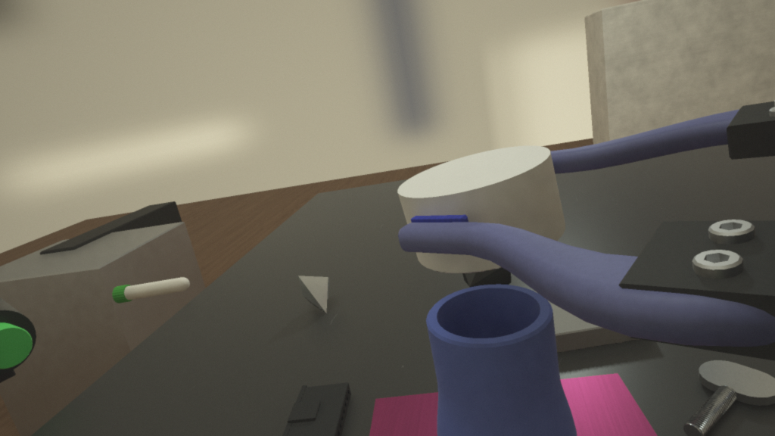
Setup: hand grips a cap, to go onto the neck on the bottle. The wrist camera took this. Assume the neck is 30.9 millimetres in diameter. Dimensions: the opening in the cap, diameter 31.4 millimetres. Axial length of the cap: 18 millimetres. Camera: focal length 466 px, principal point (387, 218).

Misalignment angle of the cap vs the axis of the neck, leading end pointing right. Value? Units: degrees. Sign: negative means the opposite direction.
6

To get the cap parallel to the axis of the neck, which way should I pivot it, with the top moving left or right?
Right

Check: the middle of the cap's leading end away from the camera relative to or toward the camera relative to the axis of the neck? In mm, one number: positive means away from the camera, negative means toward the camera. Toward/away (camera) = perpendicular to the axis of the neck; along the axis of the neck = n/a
3

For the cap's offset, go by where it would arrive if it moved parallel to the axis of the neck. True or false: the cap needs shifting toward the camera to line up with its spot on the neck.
True

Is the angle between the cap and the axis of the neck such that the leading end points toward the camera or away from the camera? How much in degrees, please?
Away, 1°

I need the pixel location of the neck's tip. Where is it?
(487, 310)

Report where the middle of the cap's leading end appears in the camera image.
(488, 239)

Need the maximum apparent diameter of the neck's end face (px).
122 px

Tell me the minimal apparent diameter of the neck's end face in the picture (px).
58 px

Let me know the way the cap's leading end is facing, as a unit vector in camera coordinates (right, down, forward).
[0.29, 0.92, 0.26]

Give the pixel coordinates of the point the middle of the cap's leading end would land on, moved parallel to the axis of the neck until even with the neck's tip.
(497, 304)

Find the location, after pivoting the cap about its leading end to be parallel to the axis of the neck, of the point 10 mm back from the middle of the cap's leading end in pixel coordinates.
(483, 199)
